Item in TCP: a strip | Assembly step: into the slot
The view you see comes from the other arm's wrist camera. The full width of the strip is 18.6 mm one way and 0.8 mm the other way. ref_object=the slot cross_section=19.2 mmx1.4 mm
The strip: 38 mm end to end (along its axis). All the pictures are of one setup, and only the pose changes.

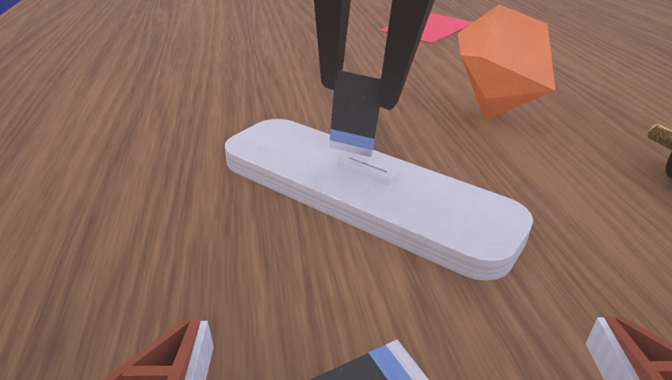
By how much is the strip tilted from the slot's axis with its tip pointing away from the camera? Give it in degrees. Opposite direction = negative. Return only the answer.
11
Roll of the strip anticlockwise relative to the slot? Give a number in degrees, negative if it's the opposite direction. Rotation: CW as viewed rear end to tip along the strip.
21
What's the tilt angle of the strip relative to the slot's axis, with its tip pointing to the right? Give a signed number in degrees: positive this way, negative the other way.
-4
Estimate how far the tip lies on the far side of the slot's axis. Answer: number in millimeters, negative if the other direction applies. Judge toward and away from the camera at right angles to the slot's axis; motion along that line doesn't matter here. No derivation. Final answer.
5
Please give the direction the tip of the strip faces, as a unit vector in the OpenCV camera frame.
[-0.07, 0.69, 0.72]

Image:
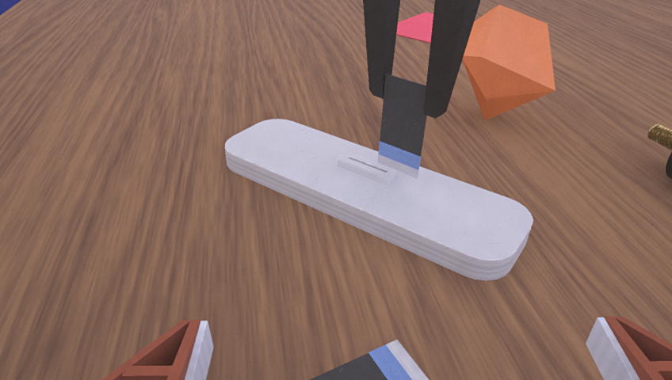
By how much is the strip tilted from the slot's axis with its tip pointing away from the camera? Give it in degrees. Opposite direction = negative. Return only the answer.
0
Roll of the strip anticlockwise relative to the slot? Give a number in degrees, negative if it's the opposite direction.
-3
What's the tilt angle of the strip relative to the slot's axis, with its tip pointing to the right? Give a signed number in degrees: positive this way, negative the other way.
0
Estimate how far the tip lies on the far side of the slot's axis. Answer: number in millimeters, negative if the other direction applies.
-7
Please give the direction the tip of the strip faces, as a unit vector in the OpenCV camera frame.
[-0.03, 0.82, 0.57]

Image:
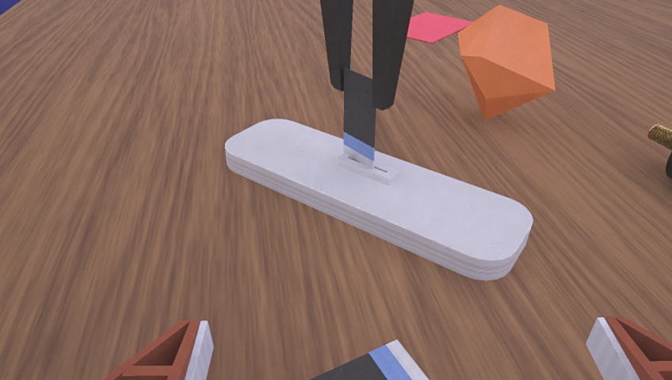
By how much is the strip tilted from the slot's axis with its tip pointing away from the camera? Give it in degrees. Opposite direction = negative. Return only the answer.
0
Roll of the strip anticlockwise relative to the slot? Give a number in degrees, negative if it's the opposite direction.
-15
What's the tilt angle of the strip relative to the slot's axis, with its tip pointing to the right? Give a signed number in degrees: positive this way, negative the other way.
2
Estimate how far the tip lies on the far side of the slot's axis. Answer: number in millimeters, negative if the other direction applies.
2
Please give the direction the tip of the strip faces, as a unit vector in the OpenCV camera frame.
[0.01, 0.83, 0.56]

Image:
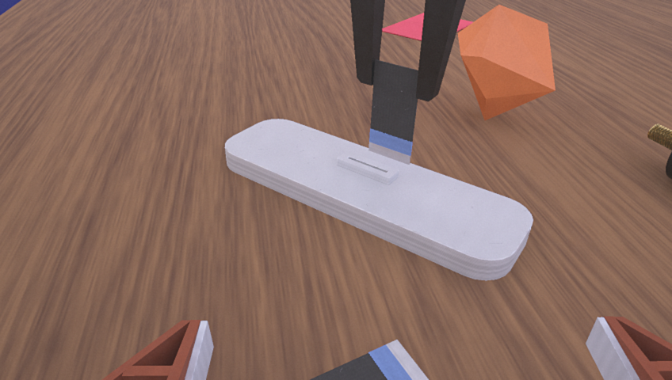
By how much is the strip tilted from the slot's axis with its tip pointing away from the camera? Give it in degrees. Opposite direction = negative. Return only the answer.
0
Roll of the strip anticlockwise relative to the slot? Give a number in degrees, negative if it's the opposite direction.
0
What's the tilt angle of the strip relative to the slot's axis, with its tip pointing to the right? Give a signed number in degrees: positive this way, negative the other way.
0
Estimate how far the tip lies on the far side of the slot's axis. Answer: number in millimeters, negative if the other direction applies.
-5
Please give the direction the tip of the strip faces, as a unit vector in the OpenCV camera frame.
[-0.02, 0.82, 0.57]

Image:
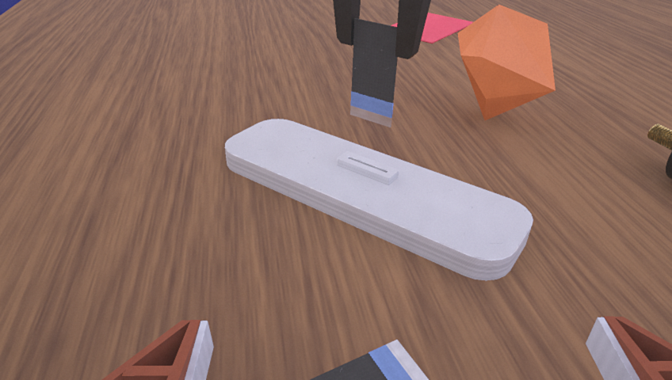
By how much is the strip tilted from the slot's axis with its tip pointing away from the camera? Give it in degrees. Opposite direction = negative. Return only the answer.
0
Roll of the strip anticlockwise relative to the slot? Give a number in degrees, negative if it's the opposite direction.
0
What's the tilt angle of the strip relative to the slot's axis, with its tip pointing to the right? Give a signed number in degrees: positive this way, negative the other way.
0
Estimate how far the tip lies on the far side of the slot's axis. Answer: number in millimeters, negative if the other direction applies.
0
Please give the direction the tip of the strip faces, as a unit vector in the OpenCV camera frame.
[-0.02, 0.82, 0.57]

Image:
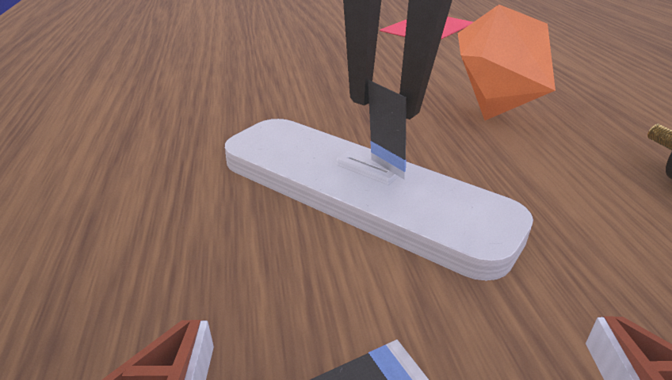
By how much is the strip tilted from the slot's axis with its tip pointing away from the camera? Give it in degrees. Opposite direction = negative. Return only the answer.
9
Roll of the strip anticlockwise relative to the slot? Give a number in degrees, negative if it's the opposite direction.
-13
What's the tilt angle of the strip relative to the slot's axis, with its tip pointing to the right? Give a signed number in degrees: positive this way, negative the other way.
5
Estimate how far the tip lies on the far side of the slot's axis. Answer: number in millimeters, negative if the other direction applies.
-4
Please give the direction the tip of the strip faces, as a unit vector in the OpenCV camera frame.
[0.09, 0.73, 0.68]

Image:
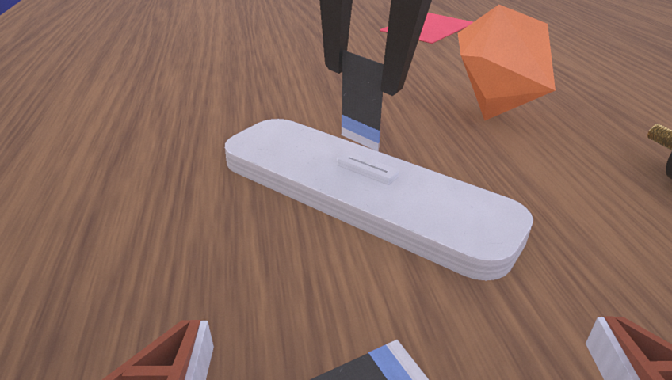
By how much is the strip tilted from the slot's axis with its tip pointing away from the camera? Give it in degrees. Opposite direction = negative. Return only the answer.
7
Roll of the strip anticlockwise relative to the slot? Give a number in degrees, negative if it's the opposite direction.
-3
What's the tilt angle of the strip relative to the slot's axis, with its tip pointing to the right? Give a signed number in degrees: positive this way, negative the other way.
0
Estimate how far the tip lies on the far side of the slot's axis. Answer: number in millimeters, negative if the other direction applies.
2
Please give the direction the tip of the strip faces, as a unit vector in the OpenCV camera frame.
[0.00, 0.75, 0.66]

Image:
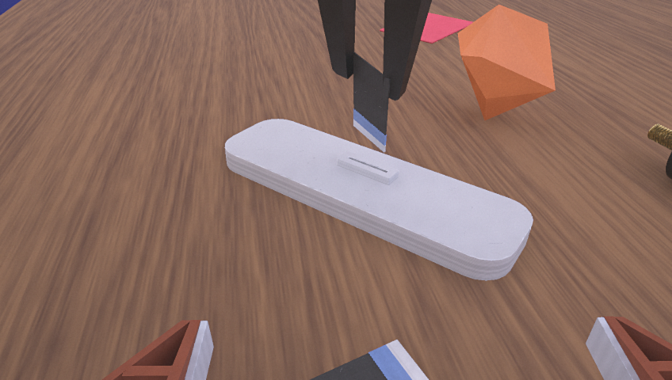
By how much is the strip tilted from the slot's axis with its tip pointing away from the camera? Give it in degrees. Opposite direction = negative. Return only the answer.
21
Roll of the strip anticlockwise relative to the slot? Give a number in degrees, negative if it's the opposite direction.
-16
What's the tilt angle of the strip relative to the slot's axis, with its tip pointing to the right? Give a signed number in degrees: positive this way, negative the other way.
1
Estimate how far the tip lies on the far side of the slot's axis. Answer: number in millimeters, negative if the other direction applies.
0
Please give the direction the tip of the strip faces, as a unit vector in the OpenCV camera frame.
[0.04, 0.57, 0.82]
